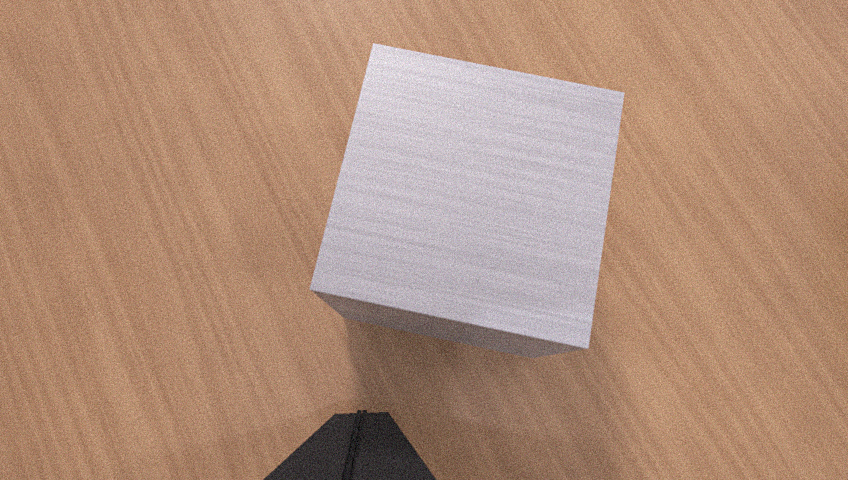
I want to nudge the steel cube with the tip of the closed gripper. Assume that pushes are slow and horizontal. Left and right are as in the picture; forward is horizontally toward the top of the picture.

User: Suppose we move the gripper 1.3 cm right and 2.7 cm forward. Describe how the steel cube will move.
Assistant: It slides along with almost no turn.

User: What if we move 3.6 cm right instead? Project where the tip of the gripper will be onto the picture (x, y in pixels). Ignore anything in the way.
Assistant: [557, 433]
